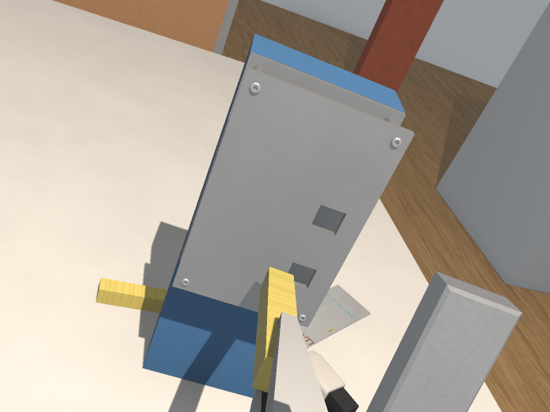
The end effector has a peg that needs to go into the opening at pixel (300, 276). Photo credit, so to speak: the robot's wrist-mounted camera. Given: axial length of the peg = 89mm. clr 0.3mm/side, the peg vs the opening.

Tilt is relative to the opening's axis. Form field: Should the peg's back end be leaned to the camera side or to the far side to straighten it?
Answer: The back end should be leaned 18° to the far side.
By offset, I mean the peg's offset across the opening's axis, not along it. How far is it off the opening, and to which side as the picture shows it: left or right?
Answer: 11.0 mm to the left
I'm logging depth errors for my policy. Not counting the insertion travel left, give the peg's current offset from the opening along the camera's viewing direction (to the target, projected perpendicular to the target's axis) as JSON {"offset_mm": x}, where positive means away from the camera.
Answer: {"offset_mm": -5.3}
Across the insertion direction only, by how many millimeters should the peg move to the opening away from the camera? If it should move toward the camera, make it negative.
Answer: +5.3 mm
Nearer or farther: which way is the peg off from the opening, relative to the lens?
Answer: Nearer
